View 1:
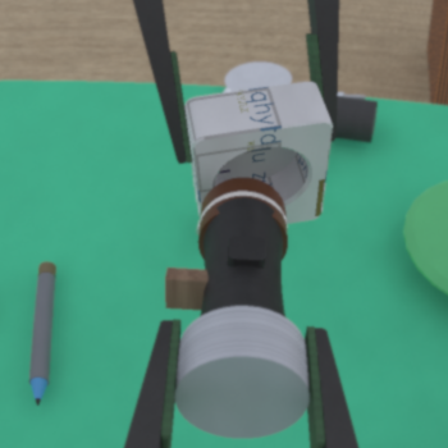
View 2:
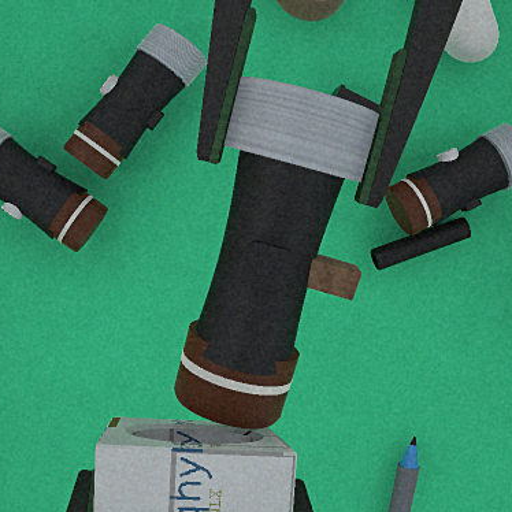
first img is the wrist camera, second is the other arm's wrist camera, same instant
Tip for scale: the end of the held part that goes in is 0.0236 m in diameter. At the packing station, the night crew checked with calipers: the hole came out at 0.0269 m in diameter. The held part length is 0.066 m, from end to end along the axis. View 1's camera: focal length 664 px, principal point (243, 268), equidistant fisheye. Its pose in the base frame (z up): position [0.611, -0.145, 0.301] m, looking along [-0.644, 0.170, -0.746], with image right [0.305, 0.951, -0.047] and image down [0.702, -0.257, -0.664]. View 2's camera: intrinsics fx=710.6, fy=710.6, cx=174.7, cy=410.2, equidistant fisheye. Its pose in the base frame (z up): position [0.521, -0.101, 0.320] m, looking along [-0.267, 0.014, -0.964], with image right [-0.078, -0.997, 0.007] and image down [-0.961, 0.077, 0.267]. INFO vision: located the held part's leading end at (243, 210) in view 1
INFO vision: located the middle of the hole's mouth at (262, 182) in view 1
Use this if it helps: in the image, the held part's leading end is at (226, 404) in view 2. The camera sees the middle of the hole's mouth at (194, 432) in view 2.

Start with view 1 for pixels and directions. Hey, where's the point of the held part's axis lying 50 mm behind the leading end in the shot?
(242, 343)
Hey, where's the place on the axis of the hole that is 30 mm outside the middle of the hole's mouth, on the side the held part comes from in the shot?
(286, 270)
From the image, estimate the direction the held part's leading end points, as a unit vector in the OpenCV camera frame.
[0.00, -0.65, 0.76]
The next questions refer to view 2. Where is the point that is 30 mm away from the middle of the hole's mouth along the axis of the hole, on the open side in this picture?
(201, 288)
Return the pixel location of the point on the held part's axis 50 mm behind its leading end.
(289, 174)
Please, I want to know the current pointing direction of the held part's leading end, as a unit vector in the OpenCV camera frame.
[-0.23, 0.90, 0.38]
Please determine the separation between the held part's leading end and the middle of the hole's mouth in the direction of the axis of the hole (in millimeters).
5.8 mm
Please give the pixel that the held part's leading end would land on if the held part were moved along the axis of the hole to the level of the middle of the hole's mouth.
(224, 431)
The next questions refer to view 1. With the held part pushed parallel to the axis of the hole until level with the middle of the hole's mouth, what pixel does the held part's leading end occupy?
(239, 194)
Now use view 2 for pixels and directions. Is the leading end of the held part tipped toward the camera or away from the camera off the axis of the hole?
away
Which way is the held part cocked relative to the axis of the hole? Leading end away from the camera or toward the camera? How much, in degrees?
away, 16°
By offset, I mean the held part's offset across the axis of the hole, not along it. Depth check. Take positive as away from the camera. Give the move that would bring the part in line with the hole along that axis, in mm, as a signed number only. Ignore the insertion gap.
-4.4
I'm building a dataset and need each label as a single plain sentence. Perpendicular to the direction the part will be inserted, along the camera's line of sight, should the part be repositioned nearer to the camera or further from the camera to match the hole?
It should be repositioned nearer to the camera.
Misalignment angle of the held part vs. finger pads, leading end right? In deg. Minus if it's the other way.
0
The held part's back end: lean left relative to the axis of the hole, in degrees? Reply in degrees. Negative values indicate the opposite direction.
-11
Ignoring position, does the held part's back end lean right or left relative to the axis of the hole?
right
